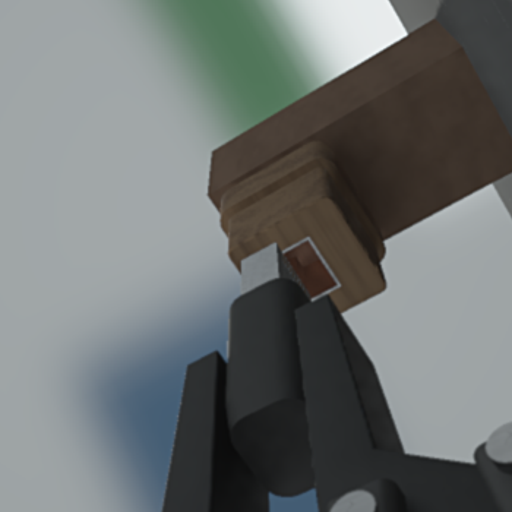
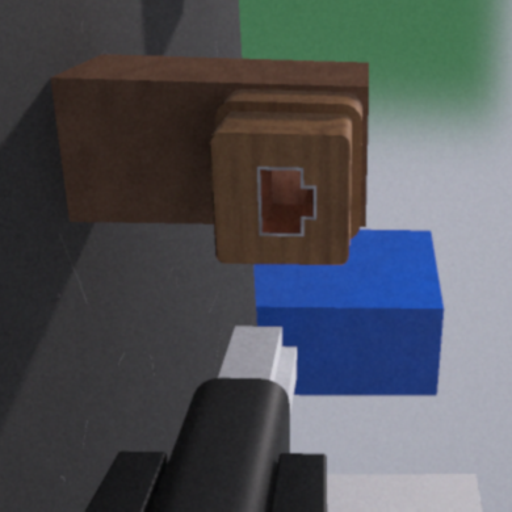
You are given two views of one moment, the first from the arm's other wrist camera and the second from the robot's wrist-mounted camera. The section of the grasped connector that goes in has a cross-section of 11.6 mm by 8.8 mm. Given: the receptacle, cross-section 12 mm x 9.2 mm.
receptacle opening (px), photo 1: [307, 270]
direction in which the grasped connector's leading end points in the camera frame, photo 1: [0.04, -0.40, 0.92]
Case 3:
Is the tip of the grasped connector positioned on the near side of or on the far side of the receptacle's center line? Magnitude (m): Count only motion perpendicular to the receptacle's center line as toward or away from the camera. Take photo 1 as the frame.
0.0136 m to the near side
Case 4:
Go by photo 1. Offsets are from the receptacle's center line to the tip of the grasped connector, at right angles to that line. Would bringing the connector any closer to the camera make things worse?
Yes
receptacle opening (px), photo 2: [281, 202]
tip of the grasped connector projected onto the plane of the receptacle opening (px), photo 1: [271, 212]
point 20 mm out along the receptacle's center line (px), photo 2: [266, 248]
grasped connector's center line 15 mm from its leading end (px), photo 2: [242, 424]
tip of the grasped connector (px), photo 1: [276, 277]
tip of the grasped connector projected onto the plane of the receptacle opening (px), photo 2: [280, 277]
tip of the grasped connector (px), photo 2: [259, 360]
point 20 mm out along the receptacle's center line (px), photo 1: [315, 321]
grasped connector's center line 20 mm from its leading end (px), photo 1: [280, 341]
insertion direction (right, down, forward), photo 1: [0.04, -0.40, 0.92]
